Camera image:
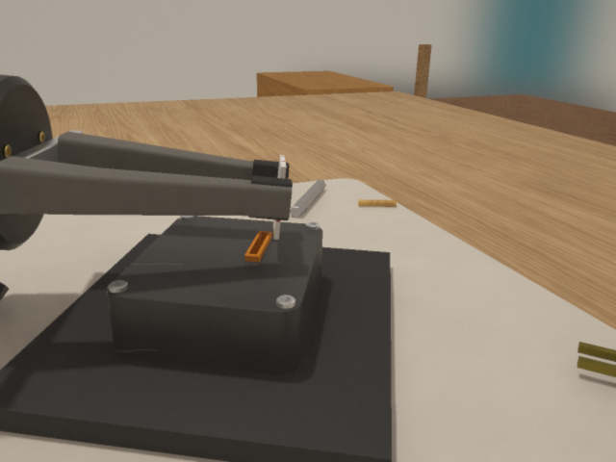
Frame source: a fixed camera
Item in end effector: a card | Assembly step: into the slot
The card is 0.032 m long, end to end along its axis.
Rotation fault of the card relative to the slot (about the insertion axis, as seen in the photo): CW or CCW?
CCW

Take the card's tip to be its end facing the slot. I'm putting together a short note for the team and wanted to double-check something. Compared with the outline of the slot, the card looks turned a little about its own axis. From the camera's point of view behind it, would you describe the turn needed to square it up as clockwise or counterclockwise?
Clockwise

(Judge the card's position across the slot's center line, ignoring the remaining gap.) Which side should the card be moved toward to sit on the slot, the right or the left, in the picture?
left

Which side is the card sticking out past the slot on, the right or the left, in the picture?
right

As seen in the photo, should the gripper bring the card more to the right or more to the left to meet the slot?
It should bring it more to the left.

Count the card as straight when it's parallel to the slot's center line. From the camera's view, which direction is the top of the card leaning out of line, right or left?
Right

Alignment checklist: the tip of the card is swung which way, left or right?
left

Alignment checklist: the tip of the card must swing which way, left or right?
right

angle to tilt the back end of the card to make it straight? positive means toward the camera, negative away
+3°
